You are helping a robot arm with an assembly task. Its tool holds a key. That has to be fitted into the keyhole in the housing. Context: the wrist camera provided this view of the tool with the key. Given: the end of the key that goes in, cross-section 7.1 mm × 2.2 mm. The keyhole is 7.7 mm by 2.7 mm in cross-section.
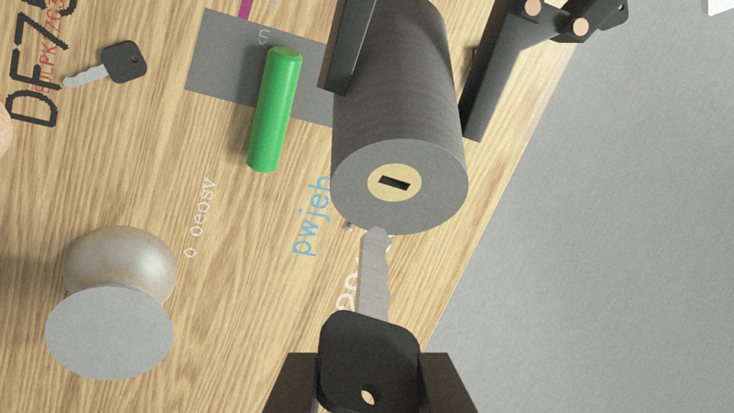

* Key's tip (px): (377, 230)
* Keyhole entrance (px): (394, 182)
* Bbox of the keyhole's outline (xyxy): [377, 174, 411, 190]
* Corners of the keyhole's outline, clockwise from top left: (382, 174), (411, 183), (406, 190), (377, 182)
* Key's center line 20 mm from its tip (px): (373, 305)
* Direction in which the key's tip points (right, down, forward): [0.05, -0.73, 0.68]
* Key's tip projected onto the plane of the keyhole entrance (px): (376, 176)
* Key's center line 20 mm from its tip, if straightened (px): (379, 305)
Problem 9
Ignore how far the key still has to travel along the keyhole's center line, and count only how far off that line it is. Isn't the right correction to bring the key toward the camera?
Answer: No
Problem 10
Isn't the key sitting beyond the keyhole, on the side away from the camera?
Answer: No
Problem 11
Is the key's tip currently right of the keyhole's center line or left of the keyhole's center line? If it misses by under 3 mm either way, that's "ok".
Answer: Left
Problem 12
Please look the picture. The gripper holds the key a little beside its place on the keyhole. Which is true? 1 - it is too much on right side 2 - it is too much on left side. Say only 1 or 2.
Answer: 2
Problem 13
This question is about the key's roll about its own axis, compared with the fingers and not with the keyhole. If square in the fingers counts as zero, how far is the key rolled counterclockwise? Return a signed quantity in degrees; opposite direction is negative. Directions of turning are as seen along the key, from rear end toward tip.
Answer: -24.1
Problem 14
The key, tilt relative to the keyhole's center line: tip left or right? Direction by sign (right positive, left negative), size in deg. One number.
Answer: 3.6
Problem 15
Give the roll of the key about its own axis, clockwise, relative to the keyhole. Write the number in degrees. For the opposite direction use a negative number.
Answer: 1.1
